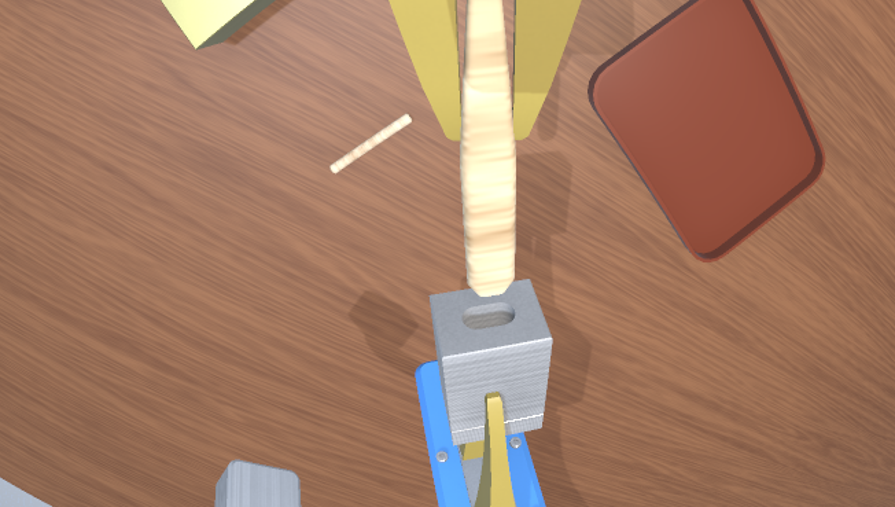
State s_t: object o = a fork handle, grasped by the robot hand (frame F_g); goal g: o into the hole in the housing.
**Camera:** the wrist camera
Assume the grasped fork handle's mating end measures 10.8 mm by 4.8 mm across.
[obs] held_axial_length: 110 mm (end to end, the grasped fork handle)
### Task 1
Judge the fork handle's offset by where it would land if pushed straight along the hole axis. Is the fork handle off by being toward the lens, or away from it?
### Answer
Toward the lens, 5 mm.
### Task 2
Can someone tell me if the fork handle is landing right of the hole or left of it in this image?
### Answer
It's landing right of it.
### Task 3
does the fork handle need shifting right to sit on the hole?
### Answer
no
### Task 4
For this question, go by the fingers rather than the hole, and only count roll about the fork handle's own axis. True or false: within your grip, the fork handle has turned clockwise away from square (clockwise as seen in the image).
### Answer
False
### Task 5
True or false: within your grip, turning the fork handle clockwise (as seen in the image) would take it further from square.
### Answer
False
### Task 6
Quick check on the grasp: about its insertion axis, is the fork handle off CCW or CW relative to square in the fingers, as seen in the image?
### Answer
CCW
